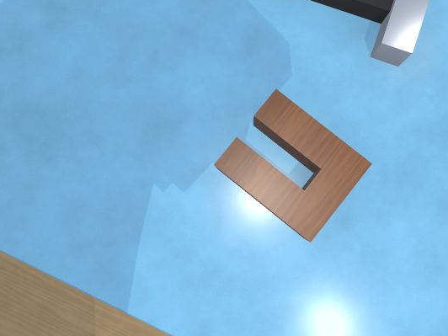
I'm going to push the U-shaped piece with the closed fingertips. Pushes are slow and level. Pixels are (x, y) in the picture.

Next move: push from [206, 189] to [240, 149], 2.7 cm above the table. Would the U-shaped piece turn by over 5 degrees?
Yes
